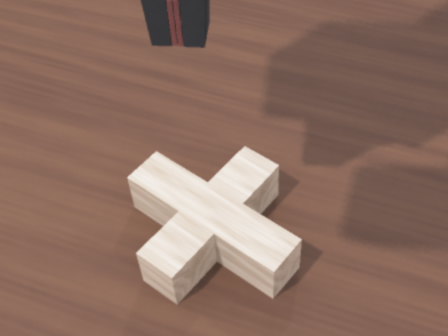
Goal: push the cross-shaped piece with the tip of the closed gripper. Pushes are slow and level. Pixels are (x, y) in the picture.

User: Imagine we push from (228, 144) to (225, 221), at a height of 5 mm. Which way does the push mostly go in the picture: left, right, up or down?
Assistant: down

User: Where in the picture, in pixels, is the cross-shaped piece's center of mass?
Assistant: (212, 222)

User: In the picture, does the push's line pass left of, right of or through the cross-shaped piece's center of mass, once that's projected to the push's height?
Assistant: Right of it

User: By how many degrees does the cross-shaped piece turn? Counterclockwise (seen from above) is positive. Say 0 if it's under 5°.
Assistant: -26
